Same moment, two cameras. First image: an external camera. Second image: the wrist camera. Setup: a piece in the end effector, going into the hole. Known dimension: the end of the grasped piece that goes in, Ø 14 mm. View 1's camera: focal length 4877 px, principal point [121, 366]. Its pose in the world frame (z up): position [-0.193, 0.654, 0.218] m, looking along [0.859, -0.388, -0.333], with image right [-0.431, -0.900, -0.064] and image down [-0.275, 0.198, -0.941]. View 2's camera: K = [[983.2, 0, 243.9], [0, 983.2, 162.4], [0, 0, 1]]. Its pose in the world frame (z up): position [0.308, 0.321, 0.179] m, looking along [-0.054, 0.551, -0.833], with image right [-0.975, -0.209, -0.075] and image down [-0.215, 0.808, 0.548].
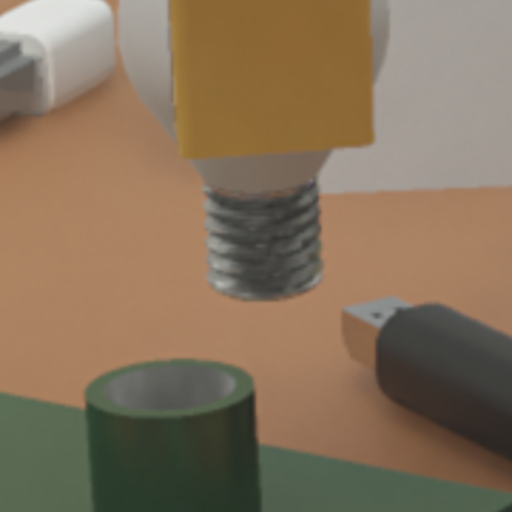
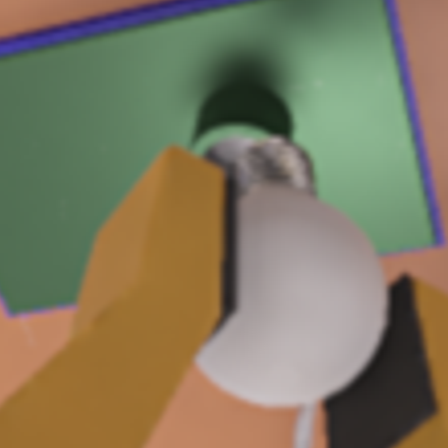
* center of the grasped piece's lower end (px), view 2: [274, 168]

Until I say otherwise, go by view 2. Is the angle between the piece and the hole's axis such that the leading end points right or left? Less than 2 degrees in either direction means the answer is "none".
left

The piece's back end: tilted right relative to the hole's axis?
yes
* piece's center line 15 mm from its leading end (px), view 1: [260, 161]

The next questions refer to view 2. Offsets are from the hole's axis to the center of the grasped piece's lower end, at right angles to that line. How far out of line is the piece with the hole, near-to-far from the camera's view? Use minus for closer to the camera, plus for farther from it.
-10.2 mm

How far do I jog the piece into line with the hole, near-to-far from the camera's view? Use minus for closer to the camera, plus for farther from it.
+10.2 mm
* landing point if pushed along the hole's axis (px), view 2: [278, 130]
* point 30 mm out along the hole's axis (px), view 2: [224, 272]
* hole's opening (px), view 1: [169, 387]
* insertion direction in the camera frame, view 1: [0.06, 0.94, 0.33]
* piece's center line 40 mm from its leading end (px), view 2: [281, 336]
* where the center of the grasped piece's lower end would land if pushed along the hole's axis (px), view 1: [271, 381]

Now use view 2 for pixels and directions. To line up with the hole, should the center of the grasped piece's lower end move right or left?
left
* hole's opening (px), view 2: [238, 171]
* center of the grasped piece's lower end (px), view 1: [265, 280]
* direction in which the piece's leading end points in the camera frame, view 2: [0.00, -0.59, 0.81]

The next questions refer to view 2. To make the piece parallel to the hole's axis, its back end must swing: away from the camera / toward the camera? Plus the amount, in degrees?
toward, 2 degrees

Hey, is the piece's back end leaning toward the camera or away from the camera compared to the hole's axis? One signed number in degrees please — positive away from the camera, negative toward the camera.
+2
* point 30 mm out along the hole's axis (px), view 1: [153, 144]

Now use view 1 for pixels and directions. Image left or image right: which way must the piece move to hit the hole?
Image left

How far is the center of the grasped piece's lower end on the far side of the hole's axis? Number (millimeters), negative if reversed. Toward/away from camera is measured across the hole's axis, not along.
0.0
